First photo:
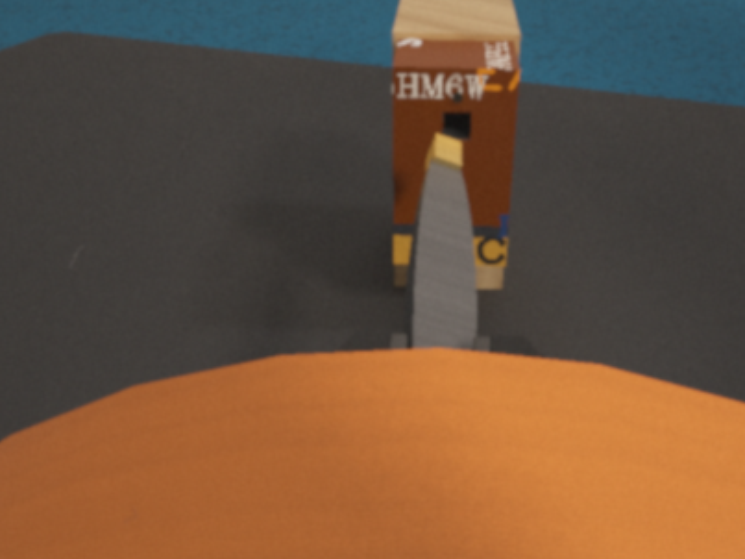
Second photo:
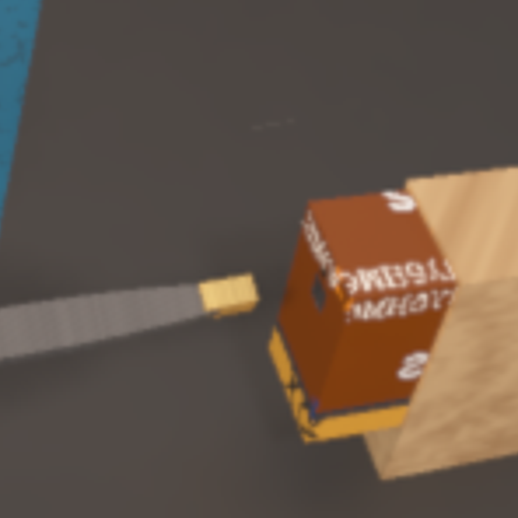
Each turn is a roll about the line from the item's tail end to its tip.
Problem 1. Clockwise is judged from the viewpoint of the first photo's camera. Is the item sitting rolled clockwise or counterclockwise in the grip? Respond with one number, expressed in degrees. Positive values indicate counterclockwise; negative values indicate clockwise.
-19.6
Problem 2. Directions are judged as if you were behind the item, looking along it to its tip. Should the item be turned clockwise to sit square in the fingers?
no
